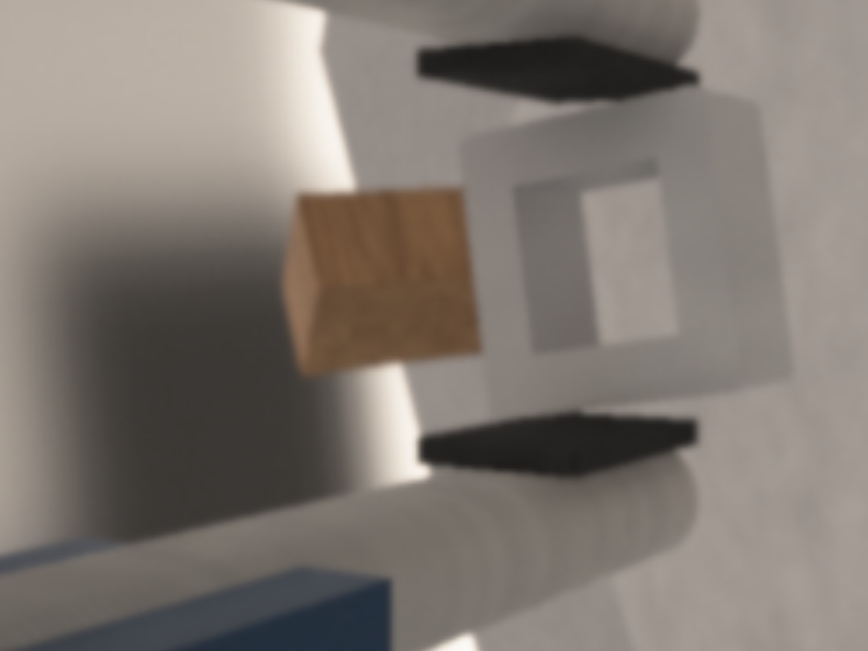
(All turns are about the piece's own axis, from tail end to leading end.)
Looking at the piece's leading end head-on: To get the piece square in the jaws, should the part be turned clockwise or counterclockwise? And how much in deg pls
Counterclockwise, 8°
